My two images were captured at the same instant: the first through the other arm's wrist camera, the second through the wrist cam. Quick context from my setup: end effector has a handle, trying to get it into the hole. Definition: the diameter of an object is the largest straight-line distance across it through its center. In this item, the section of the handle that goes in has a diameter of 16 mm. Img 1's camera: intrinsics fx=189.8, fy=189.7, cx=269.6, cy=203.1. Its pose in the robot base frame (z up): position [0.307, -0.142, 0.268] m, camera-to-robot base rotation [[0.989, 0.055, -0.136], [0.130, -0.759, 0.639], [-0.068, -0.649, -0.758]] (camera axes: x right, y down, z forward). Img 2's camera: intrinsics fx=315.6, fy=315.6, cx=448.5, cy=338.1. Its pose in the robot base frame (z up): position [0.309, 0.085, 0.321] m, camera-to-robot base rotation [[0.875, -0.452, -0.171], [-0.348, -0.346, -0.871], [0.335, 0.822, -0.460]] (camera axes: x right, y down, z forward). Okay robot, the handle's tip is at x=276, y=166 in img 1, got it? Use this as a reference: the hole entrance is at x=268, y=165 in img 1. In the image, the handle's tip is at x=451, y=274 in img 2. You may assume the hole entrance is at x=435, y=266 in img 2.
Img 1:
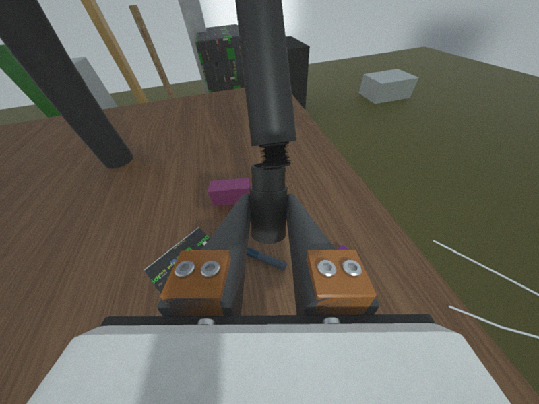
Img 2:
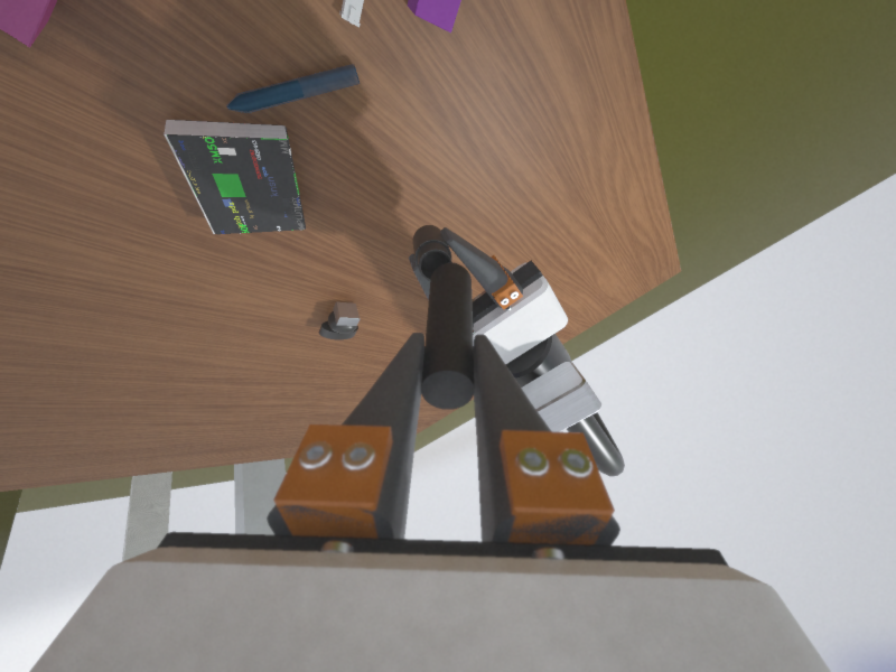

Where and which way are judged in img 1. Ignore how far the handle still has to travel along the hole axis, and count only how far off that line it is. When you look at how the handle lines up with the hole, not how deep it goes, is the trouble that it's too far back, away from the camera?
No

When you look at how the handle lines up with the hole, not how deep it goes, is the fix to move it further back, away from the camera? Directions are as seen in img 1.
Yes

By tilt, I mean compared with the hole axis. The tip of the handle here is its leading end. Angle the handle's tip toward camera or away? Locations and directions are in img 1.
away

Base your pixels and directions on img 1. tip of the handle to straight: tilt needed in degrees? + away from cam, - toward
+5°

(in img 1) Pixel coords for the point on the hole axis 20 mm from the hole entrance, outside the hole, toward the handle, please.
x=268, y=127

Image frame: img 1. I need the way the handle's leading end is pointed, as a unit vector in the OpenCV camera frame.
[0.12, 0.95, 0.28]

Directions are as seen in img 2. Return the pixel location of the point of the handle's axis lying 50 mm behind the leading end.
x=449, y=318

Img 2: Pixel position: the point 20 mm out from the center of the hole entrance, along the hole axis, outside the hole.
x=439, y=280

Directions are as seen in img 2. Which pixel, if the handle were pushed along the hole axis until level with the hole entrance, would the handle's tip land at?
x=450, y=273

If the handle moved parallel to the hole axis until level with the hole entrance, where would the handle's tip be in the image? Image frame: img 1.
x=276, y=168
